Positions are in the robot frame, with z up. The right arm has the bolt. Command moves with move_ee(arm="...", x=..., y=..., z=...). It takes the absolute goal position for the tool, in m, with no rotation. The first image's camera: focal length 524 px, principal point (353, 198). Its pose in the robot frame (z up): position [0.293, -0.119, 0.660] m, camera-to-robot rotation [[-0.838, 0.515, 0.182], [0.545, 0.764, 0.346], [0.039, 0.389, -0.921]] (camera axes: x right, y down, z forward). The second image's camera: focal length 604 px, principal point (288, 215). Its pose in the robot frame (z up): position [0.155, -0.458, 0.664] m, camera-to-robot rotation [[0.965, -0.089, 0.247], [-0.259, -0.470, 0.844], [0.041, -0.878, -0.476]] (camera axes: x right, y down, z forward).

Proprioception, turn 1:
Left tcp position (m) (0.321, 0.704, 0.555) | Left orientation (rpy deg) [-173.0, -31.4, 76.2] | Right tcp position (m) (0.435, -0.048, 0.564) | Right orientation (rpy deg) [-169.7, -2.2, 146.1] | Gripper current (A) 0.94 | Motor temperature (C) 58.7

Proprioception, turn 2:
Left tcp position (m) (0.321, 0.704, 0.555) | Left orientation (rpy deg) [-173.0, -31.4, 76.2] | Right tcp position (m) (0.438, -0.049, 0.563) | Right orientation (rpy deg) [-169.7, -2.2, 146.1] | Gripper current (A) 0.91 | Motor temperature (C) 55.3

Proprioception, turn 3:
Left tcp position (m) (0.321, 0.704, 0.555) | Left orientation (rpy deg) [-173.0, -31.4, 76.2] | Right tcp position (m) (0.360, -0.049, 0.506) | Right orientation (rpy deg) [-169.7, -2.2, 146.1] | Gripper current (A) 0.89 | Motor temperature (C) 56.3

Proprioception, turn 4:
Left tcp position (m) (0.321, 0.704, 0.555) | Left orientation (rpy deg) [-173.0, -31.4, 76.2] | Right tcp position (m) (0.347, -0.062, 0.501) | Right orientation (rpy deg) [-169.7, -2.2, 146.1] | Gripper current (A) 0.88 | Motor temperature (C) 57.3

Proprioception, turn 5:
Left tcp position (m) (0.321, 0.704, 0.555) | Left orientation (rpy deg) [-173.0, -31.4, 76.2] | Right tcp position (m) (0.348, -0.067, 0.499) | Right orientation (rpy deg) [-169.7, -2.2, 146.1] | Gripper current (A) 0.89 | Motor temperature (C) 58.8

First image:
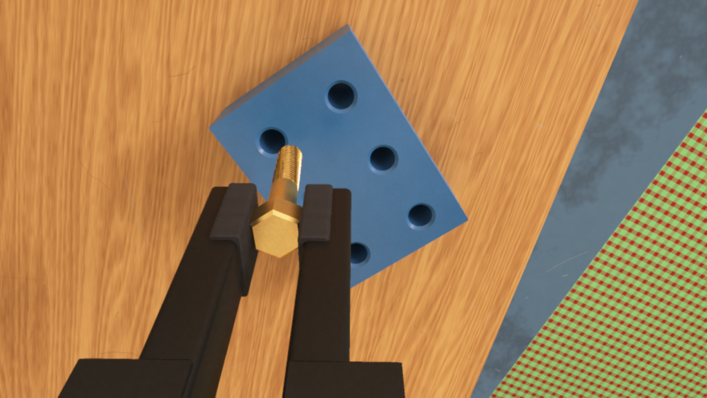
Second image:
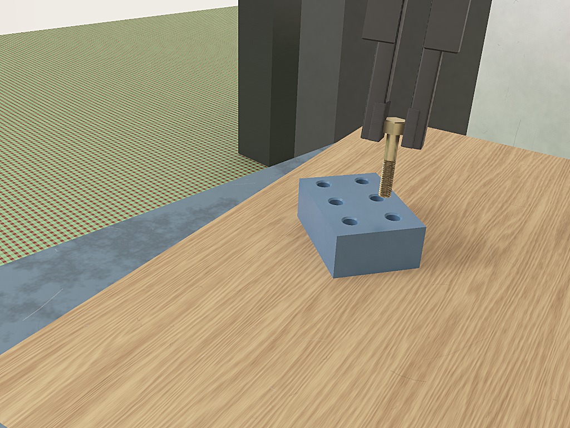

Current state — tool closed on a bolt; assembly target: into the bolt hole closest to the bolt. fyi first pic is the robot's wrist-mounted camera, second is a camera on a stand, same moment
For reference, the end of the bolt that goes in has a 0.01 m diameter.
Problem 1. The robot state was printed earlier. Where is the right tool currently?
(0.348, -0.067, 0.499)
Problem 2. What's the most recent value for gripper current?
0.89 A
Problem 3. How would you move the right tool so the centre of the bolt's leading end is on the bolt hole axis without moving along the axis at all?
move_ee(arm="right", x=0.355, y=-0.073, z=0.499)
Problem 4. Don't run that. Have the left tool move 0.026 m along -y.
move_ee(arm="left", x=0.321, y=0.678, z=0.555)
